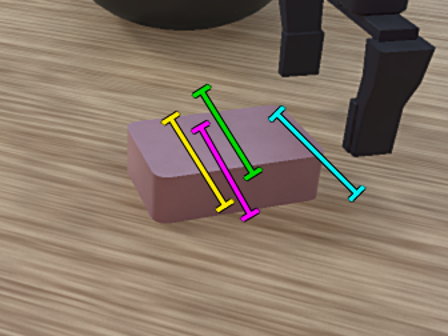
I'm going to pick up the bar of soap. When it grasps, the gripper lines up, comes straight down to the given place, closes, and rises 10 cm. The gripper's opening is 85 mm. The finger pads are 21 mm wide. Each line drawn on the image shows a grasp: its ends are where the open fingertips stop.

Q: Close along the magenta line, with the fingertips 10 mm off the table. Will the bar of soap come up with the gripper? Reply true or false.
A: true
